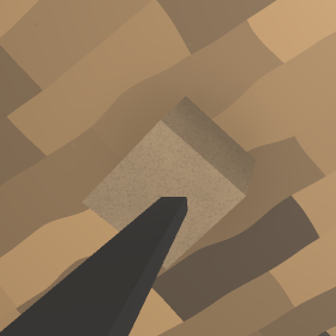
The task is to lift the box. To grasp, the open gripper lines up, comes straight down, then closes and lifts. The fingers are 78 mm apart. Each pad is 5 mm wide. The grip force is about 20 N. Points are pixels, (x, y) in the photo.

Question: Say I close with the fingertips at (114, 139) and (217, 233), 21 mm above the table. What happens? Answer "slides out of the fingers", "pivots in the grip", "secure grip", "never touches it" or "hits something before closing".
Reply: secure grip
